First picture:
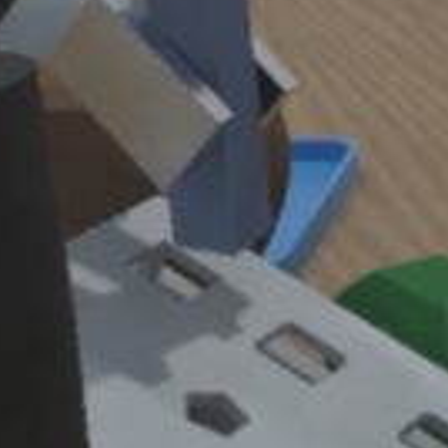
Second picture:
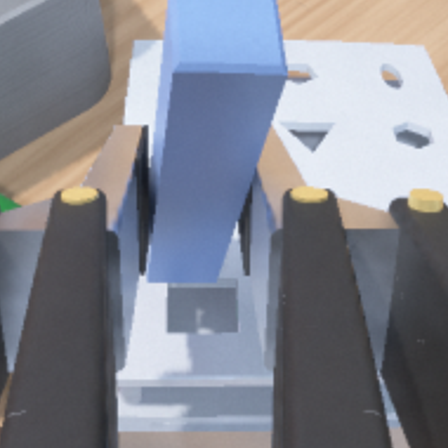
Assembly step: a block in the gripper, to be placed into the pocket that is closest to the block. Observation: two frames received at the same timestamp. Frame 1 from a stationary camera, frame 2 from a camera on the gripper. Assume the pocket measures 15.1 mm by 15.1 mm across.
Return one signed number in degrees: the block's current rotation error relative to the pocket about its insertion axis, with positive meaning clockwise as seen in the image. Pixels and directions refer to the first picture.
-3.7
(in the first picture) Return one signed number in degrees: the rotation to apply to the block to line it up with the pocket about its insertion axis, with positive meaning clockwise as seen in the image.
3.7
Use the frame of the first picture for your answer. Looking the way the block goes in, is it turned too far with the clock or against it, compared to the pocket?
Against it
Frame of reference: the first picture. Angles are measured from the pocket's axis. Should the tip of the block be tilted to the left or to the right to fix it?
The tip should be tilted to the left.
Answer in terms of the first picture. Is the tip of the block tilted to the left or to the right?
The tip is tilted to the right.
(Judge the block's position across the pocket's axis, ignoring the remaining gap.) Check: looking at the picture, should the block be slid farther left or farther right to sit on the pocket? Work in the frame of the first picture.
Farther left
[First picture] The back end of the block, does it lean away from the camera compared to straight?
Yes
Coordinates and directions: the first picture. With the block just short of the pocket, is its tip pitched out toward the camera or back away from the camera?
Out toward the camera
